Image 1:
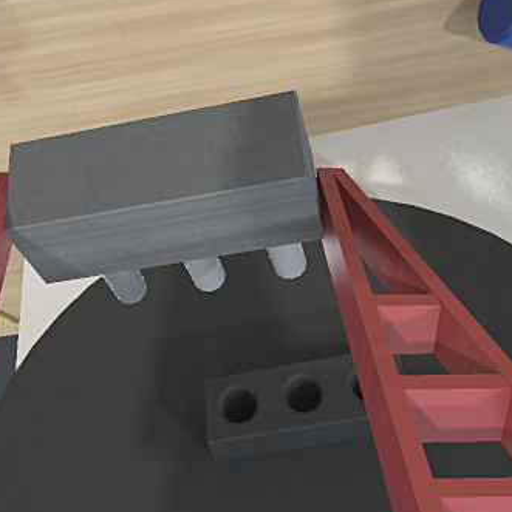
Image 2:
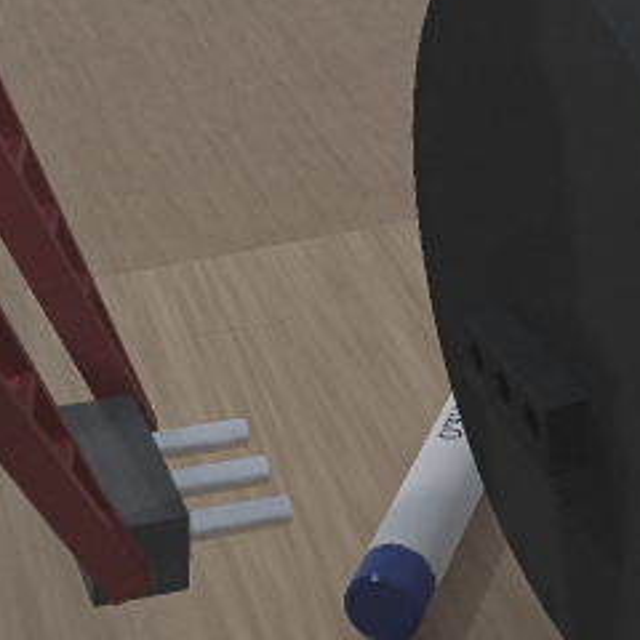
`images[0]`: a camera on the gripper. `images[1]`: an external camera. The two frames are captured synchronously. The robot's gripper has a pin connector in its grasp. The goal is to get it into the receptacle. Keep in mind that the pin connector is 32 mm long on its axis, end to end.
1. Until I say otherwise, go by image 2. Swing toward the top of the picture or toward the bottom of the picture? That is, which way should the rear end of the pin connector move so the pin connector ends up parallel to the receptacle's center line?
down

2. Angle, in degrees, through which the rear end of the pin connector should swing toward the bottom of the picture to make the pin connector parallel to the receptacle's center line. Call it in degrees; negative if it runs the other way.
5

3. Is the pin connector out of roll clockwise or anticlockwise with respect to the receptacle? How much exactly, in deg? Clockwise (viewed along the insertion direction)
clockwise, 2 degrees

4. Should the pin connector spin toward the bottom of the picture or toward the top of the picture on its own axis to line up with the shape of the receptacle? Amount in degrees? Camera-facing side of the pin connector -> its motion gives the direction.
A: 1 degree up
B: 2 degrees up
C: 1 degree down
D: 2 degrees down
B

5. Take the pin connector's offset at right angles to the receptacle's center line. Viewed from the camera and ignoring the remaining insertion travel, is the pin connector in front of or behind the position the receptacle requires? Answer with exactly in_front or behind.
in_front

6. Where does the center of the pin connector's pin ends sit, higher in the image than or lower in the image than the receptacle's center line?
lower

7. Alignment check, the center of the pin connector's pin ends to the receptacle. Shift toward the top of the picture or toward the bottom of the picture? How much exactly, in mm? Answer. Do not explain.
up, 2.4 mm

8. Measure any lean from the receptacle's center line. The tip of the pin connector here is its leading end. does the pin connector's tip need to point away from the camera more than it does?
no
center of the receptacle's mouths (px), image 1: (302, 393)
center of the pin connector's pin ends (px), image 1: (209, 276)
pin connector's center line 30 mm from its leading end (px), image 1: (154, 168)
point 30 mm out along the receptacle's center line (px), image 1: (271, 310)
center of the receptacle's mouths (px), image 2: (502, 392)
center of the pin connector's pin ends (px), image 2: (265, 470)
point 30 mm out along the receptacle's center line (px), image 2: (338, 435)
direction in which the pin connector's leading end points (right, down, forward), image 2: [0.92, -0.07, 0.39]
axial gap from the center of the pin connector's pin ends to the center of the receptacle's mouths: 44.6 mm
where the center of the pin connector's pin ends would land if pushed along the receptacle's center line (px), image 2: (517, 403)
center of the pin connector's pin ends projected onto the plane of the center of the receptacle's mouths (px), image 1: (268, 406)
